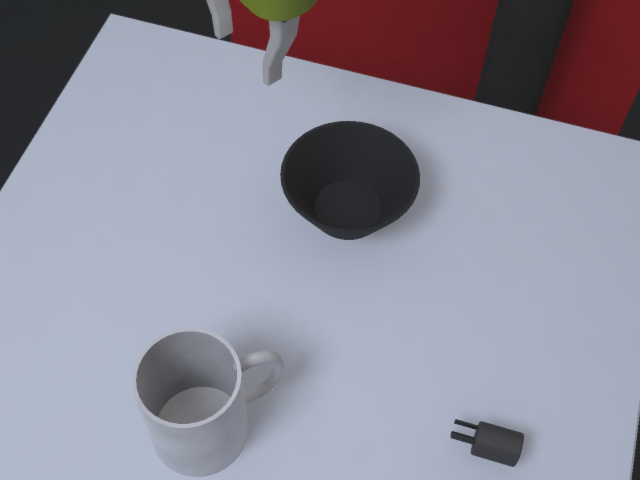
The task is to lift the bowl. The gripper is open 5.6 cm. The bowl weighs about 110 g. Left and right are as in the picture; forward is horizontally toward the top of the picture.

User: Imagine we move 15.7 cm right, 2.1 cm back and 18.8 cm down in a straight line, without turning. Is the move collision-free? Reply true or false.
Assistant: false
